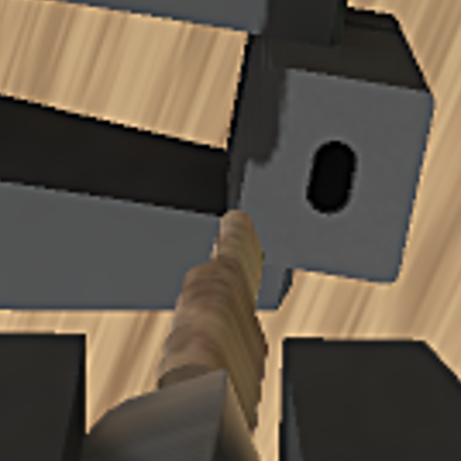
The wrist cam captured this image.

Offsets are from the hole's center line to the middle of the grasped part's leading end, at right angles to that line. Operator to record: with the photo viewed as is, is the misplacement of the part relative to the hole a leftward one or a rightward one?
Leftward
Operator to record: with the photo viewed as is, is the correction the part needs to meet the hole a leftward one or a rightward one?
Rightward
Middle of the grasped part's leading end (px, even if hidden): (243, 236)
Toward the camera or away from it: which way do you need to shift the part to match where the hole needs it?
Toward
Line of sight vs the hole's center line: 19.1°
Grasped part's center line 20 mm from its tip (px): (217, 352)
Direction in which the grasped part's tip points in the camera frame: [0.10, -0.19, 0.98]
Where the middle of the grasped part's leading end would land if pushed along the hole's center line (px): (242, 218)
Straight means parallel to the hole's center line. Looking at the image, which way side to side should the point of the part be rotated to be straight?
Left
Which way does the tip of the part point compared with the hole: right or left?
Right
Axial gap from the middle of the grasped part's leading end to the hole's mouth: 4 mm
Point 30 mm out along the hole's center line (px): (374, 360)
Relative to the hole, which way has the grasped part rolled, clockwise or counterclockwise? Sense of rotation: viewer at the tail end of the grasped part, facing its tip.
Counterclockwise
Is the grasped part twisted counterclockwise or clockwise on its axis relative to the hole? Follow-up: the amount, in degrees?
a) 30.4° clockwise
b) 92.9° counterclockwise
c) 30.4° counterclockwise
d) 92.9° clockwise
c
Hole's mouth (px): (332, 176)
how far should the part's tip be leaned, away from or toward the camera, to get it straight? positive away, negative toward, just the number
-2.3°
